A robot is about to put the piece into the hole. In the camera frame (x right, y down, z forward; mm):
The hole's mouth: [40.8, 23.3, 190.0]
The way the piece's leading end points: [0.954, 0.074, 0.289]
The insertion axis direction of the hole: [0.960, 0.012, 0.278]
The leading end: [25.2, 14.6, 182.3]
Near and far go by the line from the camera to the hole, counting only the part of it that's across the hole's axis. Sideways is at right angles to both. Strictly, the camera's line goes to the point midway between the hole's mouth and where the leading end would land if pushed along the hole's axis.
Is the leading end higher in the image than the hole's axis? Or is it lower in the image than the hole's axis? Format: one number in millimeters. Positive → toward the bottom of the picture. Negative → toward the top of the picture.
-8
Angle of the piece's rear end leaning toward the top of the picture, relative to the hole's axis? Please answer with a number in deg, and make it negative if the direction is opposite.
3
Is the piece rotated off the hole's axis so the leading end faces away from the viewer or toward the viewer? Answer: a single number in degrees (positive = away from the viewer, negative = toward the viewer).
1
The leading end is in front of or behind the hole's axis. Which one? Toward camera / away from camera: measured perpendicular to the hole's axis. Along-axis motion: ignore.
in front
